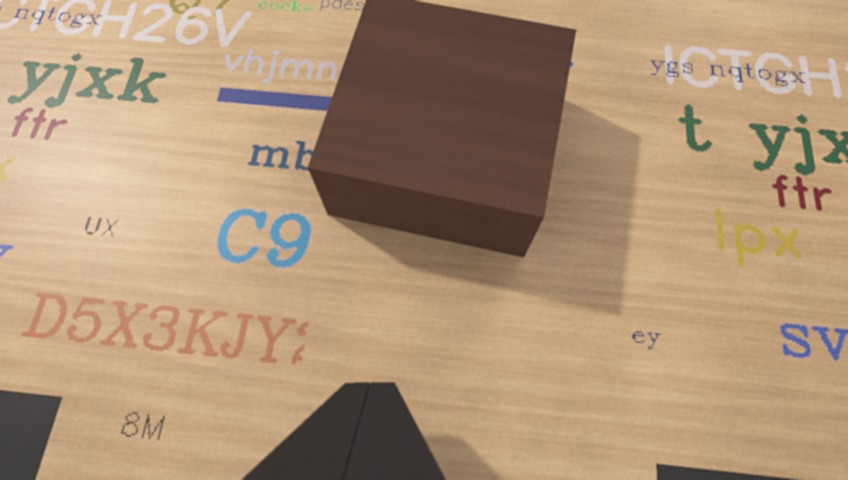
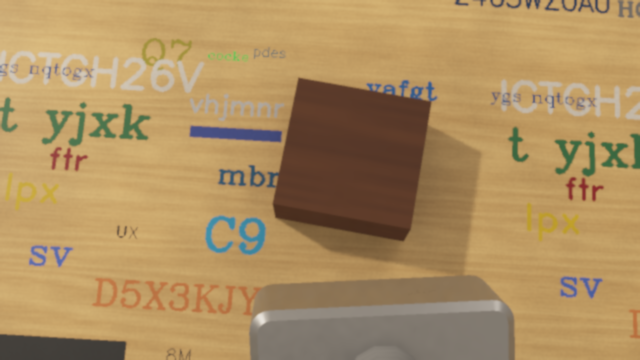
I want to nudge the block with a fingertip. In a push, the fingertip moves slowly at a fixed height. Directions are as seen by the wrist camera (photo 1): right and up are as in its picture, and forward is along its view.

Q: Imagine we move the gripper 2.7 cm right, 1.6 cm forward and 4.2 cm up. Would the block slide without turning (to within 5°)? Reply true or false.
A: false
